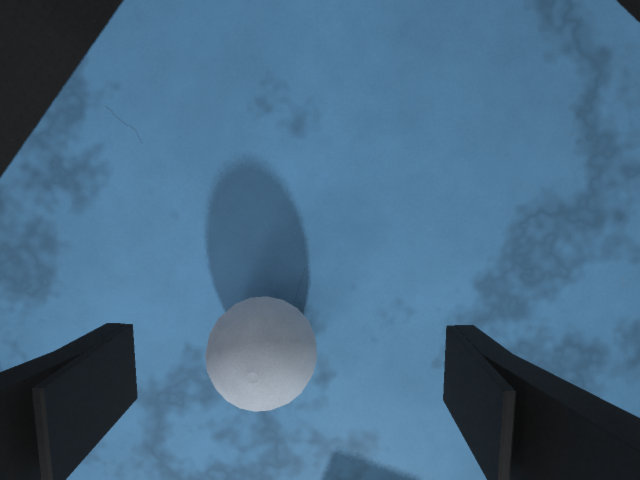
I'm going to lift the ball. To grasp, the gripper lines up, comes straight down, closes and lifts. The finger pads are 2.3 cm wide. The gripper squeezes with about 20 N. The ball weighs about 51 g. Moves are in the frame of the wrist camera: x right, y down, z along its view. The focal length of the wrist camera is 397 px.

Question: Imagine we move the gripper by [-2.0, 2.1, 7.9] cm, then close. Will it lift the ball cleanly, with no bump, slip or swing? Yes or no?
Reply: Yes
